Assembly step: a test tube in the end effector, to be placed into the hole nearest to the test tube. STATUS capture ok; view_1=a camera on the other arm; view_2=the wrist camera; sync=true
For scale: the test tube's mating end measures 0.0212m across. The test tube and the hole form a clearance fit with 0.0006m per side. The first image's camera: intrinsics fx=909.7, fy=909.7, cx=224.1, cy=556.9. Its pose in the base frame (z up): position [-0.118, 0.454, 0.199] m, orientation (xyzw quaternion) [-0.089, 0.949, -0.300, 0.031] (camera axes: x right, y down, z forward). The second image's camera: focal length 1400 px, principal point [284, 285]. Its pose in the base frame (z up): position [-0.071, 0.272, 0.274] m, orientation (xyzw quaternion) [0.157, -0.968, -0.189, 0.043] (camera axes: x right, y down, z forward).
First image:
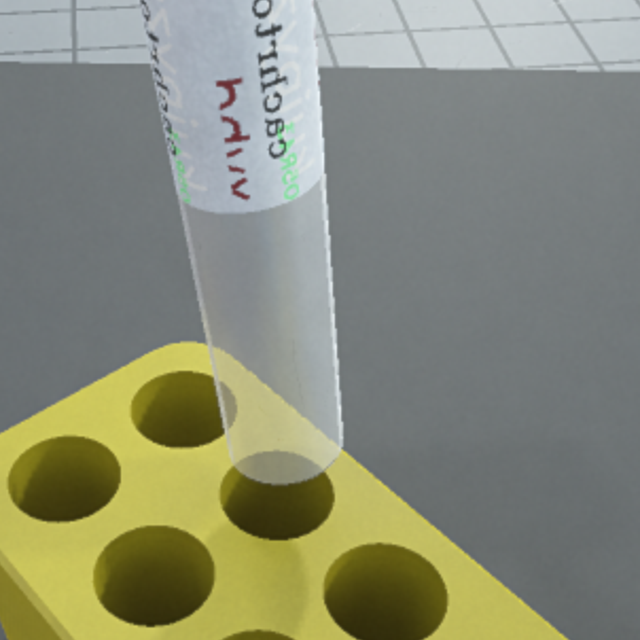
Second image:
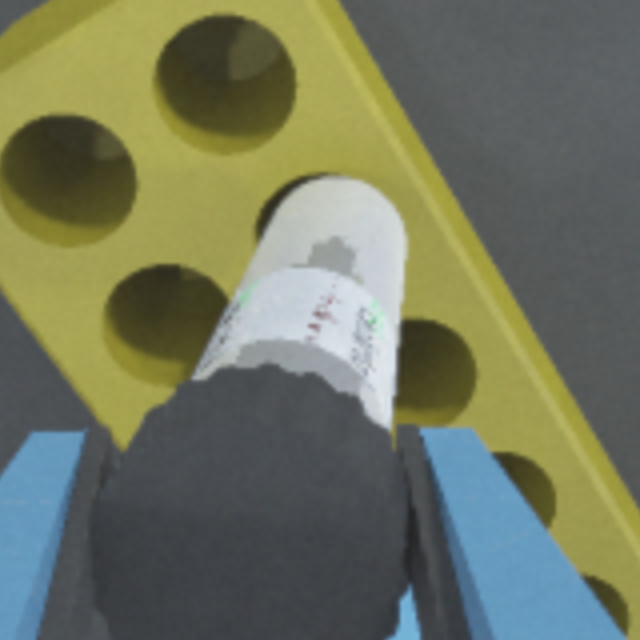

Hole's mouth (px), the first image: [276, 493]
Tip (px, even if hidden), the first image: [285, 447]
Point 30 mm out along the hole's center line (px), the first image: [284, 380]
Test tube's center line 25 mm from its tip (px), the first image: [271, 336]
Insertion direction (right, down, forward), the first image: [0.01, 0.57, 0.82]
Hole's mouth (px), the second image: [322, 238]
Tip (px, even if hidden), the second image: [337, 243]
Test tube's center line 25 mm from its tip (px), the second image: [324, 288]
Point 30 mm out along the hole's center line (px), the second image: [332, 312]
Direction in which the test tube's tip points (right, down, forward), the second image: [0.11, -0.27, 0.96]
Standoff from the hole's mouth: 10 mm
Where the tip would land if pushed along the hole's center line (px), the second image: [333, 221]
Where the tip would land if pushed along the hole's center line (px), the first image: [283, 481]
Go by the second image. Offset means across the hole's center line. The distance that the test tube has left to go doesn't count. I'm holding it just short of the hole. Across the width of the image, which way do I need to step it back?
To the left.
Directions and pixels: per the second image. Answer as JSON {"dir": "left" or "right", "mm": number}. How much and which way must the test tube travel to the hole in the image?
{"dir": "left", "mm": 2}
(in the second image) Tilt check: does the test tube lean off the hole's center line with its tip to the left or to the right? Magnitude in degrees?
6° right
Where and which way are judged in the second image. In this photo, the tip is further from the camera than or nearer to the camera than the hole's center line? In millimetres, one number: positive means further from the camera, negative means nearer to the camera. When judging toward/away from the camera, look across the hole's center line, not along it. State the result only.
-3
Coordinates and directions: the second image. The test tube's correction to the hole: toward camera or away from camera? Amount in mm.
Away from camera, 3 mm.
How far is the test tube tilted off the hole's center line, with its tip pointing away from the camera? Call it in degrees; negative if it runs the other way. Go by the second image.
7
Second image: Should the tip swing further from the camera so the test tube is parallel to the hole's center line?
No
